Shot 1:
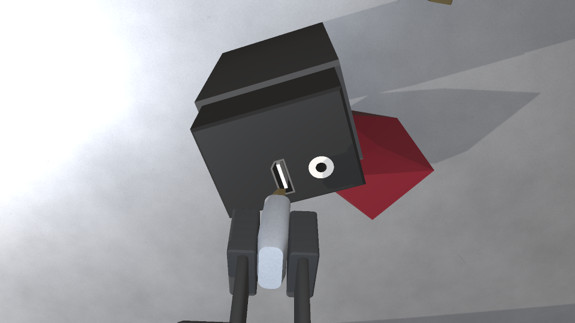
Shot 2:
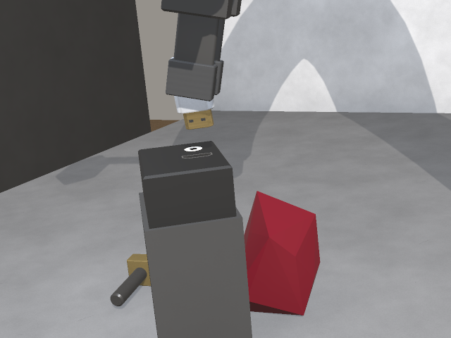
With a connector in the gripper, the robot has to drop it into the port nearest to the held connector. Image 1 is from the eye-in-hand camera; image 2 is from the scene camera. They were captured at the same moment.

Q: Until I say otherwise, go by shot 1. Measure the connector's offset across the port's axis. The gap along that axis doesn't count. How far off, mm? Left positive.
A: 1.1 mm
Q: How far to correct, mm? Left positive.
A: -1.1 mm
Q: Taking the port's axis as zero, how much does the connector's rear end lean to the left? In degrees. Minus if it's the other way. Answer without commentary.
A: 3
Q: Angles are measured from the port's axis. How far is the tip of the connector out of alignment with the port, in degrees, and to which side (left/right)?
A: 3 degrees, right
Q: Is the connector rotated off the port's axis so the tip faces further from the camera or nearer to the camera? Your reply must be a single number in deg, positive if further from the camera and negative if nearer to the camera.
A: 5
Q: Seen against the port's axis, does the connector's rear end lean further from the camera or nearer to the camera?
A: nearer
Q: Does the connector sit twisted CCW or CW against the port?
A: It sits twisted 20° CW.
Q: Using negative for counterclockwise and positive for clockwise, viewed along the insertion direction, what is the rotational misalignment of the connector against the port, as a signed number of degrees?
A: +20°
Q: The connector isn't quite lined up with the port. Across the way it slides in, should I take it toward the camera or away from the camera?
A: toward
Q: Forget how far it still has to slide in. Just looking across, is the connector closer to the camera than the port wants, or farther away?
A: farther away
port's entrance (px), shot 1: (282, 177)
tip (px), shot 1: (278, 205)
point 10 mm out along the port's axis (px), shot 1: (281, 191)
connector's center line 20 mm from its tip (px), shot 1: (274, 236)
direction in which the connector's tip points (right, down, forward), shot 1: [0.05, -0.39, 0.92]
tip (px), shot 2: (199, 127)
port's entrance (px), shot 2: (197, 155)
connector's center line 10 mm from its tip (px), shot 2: (195, 108)
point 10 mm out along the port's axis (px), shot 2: (195, 136)
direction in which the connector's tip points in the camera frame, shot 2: [0.17, 0.94, 0.31]
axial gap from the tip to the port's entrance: 14.9 mm
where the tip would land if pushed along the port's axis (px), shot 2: (202, 156)
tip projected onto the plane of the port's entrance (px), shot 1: (279, 184)
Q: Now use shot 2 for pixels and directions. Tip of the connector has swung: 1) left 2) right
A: 2
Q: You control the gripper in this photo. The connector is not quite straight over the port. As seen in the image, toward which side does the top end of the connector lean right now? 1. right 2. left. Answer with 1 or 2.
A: 2
